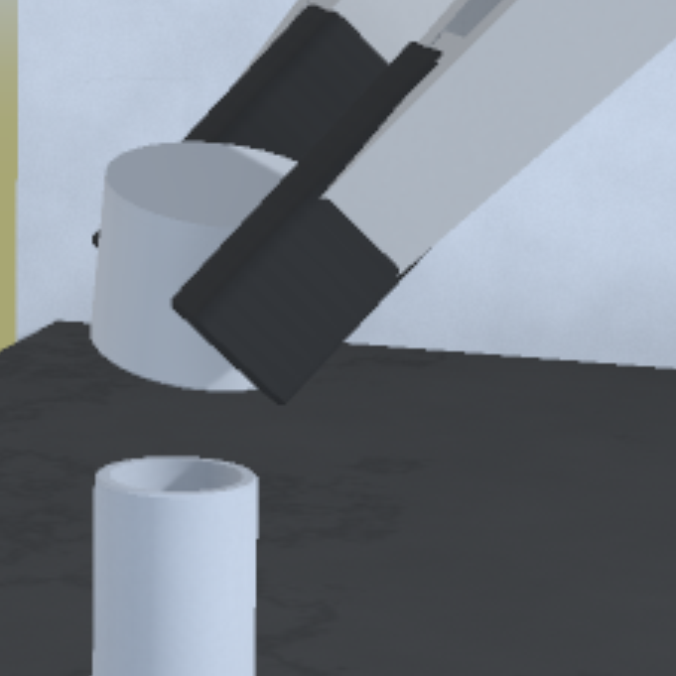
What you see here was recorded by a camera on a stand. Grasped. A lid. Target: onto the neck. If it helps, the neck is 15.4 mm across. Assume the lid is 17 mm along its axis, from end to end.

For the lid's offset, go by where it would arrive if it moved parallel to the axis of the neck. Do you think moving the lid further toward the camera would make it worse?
No

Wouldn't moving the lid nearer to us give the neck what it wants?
Yes

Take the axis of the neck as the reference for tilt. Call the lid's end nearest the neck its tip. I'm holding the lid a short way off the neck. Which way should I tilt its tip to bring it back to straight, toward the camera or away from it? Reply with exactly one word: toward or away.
toward

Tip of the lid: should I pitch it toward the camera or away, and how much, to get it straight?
Toward, 13°

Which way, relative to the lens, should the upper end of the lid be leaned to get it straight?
Away from the lens

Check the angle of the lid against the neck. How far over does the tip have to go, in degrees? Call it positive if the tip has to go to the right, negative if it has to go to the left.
+5°

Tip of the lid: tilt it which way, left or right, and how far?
5° to the right

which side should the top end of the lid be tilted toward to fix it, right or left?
left

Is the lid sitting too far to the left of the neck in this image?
No

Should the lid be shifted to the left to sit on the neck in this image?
Yes
